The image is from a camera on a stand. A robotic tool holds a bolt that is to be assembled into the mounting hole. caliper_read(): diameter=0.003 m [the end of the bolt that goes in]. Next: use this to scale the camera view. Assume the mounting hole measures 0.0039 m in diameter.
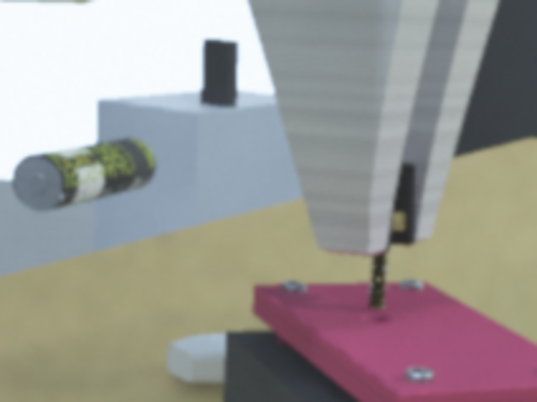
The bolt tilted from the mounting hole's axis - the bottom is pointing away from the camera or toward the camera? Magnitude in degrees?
Hard to tell from this view: somewhere between 34° toward and 1° away. I'd look again from closer, or from another side.
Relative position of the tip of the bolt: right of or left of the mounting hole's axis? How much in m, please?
left, 0.0002 m
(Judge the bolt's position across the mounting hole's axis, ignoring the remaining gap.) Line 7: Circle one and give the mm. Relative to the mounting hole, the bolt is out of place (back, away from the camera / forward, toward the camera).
Back, away from the camera, 6.0 mm
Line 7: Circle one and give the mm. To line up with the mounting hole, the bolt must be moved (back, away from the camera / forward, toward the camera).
Forward, toward the camera, 6.0 mm
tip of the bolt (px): (376, 307)
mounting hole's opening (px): (376, 318)
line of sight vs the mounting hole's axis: 76°
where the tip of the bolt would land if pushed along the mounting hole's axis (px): (376, 309)
